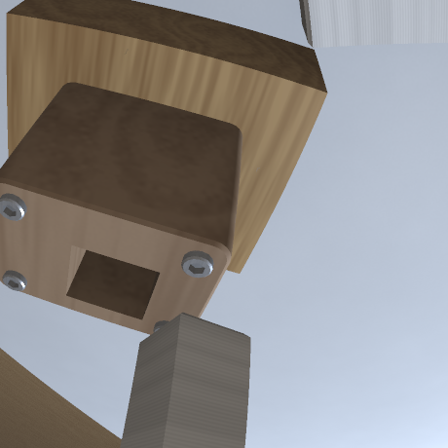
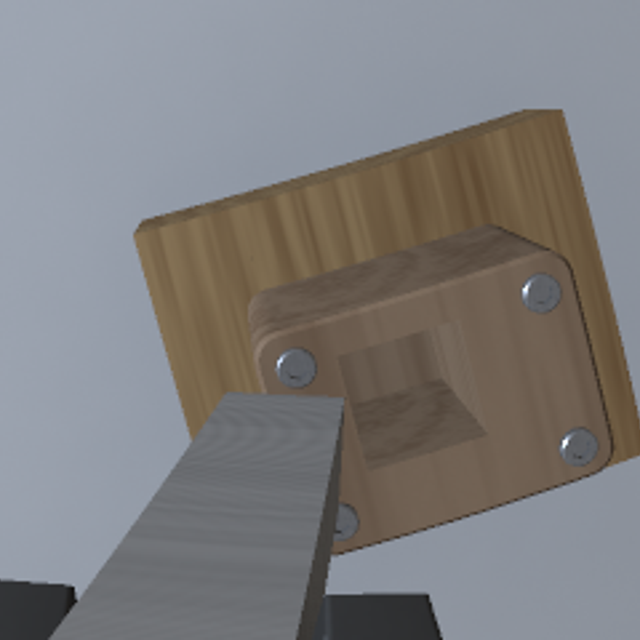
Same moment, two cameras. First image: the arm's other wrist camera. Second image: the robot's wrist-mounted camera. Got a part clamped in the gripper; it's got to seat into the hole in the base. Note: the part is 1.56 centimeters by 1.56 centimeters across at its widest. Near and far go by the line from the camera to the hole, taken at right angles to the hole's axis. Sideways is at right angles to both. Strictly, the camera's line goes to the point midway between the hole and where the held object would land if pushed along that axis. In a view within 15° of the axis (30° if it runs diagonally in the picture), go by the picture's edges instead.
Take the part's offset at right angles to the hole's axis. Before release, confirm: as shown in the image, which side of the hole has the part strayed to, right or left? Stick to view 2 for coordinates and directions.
Left
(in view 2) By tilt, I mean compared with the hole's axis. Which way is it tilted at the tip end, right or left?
right
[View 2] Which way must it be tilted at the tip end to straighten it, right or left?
left
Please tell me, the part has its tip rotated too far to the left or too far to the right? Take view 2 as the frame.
Too far to the right.
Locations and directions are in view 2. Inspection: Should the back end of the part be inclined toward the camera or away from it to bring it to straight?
The back end should be inclined 5° away from the camera.
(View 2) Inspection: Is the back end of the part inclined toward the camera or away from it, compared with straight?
The back end is inclined 5° toward the camera.
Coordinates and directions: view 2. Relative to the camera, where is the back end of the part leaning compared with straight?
Toward the camera
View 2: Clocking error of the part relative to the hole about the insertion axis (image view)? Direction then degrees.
CW 17 deg
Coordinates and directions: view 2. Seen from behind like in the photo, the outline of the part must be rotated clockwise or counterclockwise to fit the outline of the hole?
counterclockwise
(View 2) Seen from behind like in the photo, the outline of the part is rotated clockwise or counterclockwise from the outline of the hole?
clockwise
